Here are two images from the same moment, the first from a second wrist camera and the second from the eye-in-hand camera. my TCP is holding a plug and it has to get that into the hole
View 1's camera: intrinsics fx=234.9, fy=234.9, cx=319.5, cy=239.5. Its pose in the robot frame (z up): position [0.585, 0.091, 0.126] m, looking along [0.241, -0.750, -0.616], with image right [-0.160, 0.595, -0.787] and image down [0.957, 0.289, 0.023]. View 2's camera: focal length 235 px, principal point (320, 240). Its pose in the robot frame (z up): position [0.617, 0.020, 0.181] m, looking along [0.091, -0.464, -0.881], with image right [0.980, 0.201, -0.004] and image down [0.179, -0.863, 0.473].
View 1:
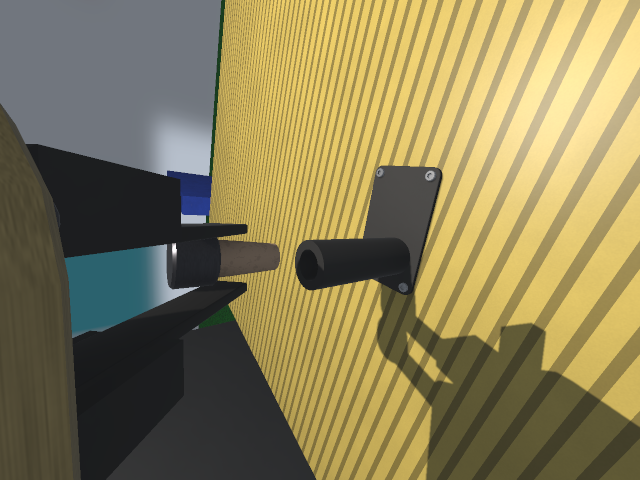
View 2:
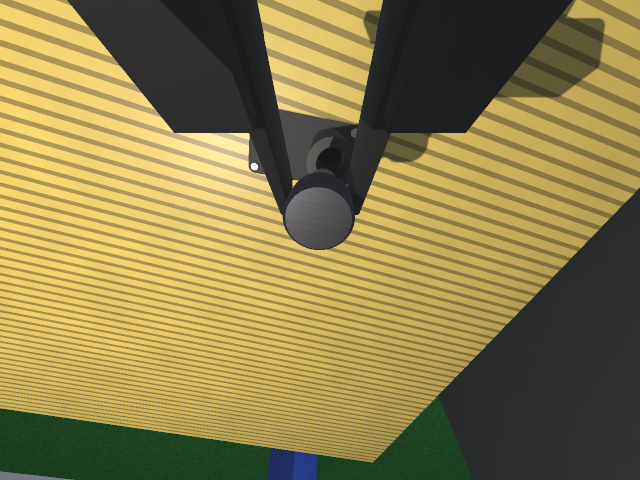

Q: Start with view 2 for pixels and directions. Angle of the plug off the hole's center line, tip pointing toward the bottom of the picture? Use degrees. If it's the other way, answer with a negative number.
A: 0

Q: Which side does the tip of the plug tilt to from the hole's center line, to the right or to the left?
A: Right

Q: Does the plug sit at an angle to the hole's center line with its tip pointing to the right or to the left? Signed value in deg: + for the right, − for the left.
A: +2

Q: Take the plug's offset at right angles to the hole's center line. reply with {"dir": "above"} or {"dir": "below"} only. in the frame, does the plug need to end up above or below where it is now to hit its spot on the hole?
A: {"dir": "above"}

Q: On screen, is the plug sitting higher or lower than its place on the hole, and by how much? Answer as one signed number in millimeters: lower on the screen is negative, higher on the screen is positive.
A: -5 mm

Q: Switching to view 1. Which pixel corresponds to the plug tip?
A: (273, 256)

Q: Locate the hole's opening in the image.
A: (308, 265)

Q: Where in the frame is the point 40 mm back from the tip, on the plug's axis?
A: (180, 259)

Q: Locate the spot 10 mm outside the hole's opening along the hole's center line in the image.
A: (291, 266)

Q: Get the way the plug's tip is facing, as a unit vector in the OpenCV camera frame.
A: [0.78, 0.01, 0.62]

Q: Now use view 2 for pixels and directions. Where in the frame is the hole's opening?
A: (332, 164)

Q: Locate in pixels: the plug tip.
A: (322, 183)

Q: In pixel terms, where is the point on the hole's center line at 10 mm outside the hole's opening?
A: (332, 168)

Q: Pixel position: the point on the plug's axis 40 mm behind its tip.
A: (318, 215)

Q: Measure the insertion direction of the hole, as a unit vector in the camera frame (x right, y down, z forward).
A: [0.00, -0.47, 0.88]

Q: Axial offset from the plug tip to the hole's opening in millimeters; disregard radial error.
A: 17 mm

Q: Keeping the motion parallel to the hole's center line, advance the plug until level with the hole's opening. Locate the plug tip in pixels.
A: (322, 174)

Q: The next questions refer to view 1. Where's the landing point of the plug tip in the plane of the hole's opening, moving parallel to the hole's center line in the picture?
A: (303, 254)
